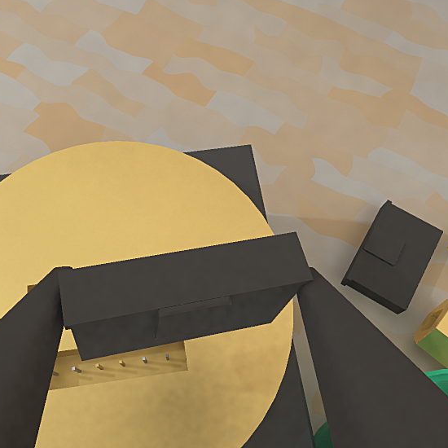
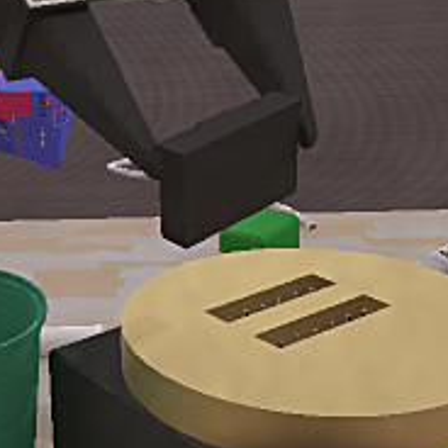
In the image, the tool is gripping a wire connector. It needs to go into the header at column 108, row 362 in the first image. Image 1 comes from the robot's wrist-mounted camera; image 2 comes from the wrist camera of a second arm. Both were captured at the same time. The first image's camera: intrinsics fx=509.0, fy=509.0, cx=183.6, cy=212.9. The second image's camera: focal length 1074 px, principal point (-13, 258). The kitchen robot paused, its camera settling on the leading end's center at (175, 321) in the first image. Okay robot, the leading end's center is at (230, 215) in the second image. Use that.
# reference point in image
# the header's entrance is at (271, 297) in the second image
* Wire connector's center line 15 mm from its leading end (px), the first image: (182, 297)
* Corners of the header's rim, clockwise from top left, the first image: (28, 355), (183, 333), (188, 370), (29, 393)
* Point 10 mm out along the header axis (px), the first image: (102, 358)
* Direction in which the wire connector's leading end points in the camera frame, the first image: [-0.10, 0.48, 0.87]
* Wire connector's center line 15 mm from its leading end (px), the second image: (230, 161)
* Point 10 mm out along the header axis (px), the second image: (272, 263)
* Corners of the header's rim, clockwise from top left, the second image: (203, 311), (311, 273), (337, 283), (227, 323)
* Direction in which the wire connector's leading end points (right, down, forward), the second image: [0.11, 0.86, 0.50]
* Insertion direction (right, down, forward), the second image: [0.07, 0.92, 0.38]
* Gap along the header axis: 29 mm
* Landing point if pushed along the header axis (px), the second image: (228, 319)
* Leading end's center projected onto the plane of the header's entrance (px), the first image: (177, 341)
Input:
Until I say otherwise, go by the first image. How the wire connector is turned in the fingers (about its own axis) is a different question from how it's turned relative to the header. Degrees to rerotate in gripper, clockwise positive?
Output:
+12.8°
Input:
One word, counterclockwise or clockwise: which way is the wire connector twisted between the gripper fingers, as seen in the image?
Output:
counterclockwise
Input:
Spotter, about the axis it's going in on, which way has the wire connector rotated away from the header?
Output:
Counterclockwise
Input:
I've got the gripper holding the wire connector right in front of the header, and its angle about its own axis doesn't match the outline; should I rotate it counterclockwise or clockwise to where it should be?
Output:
Rotate it 4.6° clockwise.
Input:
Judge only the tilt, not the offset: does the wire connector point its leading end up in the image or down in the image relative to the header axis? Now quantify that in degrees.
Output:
6.5° down
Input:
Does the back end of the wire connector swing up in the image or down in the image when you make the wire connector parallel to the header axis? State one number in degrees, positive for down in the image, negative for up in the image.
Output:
6.5
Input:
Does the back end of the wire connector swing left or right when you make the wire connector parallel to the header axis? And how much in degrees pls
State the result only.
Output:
5.7° left
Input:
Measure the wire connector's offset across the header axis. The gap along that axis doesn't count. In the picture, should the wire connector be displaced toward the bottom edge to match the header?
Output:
Yes
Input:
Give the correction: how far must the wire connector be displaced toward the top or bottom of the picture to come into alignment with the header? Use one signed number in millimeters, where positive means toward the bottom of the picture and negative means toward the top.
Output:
+5 mm
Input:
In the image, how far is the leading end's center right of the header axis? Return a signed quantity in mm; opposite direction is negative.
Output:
17
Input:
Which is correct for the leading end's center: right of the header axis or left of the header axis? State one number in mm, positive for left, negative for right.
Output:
-17
